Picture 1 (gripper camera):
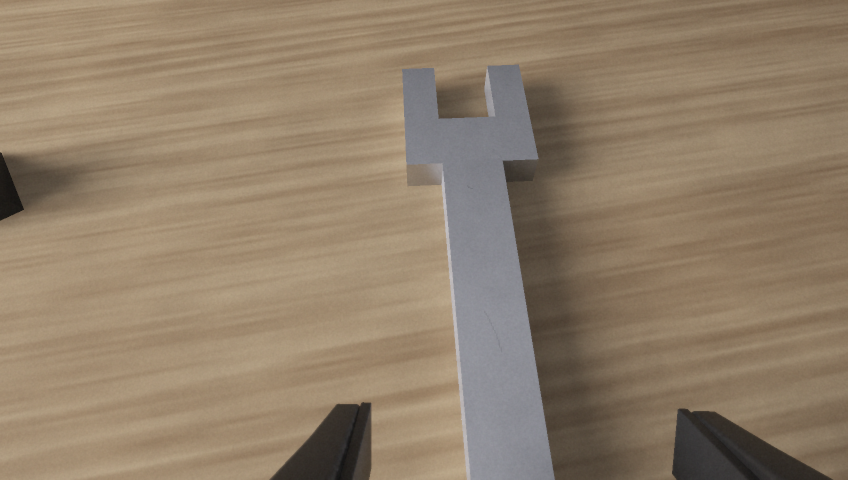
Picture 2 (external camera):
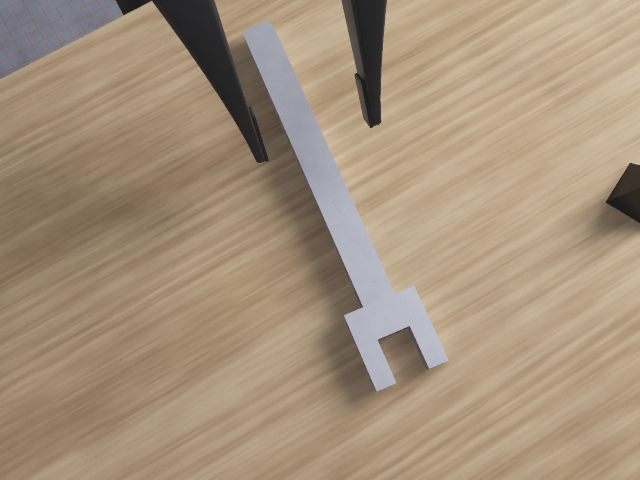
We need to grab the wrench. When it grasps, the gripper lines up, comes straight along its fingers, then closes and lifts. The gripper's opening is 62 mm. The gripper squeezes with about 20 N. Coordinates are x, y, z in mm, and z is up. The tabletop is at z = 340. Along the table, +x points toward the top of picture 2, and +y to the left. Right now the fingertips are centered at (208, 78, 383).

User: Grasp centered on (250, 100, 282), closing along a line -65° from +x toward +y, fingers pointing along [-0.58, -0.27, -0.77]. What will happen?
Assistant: A finger hits the table on the way in.
